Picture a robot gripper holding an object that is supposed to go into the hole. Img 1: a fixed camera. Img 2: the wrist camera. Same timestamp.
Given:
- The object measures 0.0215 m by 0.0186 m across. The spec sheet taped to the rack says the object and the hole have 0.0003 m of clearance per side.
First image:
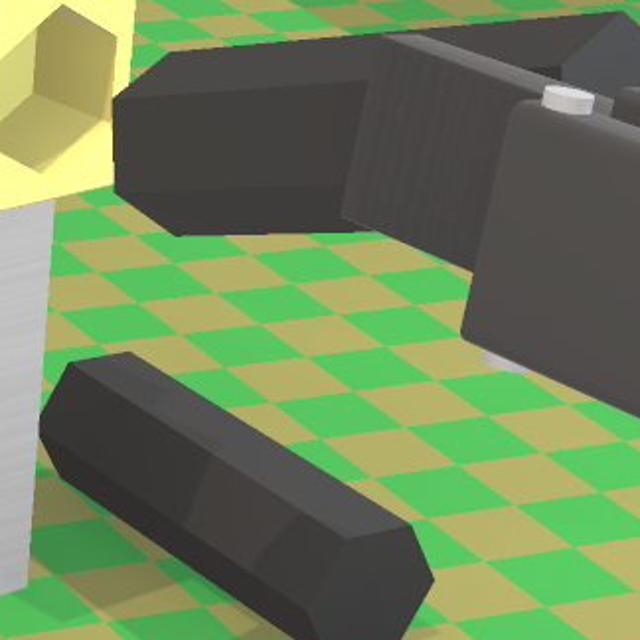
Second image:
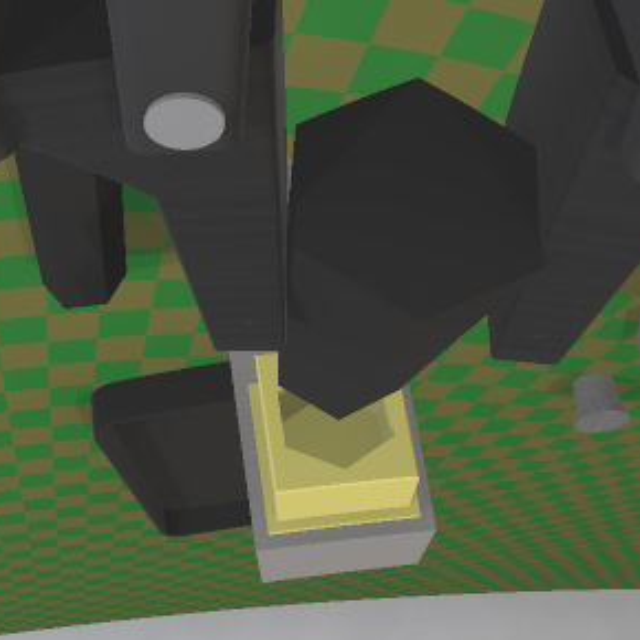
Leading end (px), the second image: x=339, y=353
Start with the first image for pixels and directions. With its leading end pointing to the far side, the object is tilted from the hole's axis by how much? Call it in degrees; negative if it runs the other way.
+8
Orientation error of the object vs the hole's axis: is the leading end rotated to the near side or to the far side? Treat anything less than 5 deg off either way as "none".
Far side
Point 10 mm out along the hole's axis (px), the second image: x=338, y=387
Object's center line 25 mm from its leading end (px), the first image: x=325, y=135
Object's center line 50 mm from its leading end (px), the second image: x=388, y=255
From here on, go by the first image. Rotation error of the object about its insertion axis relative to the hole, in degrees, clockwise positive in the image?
+8
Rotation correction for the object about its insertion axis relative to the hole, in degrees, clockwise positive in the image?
-8
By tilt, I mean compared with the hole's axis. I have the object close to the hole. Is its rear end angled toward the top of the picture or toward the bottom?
Top
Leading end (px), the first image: x=172, y=144
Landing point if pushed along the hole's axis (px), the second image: x=334, y=408
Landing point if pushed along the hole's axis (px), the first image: x=56, y=98
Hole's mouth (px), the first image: x=56, y=92
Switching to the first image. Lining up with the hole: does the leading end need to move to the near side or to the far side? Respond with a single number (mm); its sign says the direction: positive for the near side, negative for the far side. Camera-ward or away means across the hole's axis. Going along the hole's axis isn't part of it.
0
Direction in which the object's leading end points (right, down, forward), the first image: [-0.59, -0.06, 0.80]
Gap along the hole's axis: 20 mm
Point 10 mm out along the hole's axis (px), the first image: x=111, y=114
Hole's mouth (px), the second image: x=335, y=412
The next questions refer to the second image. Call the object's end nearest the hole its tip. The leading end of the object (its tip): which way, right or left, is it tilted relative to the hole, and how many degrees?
Left, 4°
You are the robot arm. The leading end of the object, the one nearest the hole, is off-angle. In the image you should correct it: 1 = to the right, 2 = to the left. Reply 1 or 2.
1
